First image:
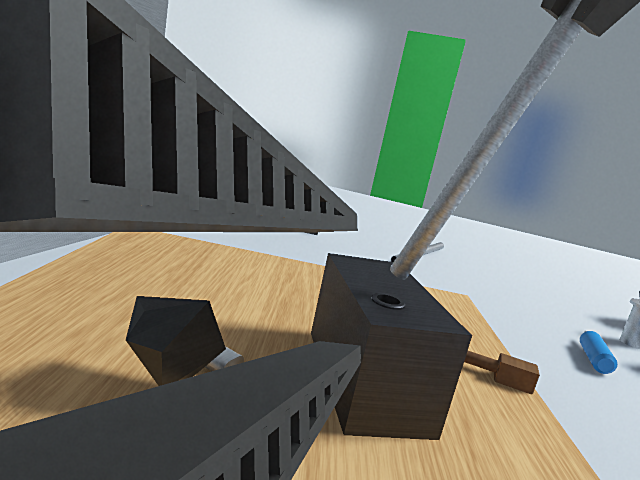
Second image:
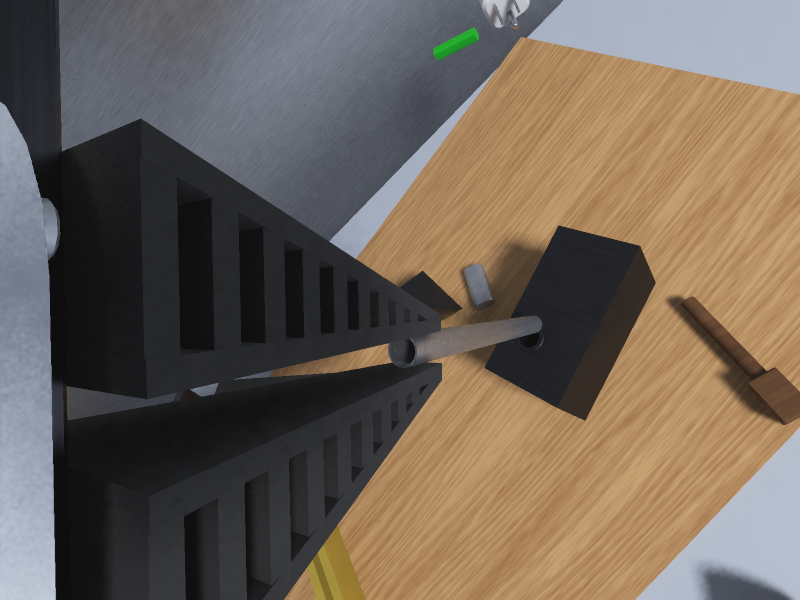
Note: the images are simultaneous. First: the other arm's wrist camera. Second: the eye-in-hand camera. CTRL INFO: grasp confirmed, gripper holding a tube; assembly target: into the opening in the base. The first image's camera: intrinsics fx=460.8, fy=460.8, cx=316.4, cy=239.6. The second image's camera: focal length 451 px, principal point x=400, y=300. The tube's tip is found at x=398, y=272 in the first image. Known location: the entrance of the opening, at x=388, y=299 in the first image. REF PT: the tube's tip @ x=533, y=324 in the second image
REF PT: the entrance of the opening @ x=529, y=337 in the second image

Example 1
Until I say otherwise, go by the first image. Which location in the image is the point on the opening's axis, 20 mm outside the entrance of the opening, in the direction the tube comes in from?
x=401, y=250
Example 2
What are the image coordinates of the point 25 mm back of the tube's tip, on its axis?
x=433, y=222
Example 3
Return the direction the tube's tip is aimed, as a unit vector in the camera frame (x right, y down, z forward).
[-0.44, 0.78, 0.45]
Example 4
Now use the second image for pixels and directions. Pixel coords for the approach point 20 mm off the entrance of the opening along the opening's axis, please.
x=511, y=324
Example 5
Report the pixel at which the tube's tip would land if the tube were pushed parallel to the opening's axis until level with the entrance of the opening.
x=540, y=330
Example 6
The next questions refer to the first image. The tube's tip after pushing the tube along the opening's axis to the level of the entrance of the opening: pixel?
x=392, y=295
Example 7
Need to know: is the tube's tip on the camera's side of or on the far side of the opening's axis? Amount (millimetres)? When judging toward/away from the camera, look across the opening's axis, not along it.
6.0 mm to the far side
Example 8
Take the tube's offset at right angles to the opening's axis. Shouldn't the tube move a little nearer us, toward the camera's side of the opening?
Yes
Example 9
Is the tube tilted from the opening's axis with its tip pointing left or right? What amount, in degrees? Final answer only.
18° left
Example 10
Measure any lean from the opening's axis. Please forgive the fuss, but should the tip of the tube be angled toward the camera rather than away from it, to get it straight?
Yes
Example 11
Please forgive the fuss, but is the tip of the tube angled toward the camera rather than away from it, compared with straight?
No
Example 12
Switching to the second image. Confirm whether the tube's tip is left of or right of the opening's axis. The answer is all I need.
right
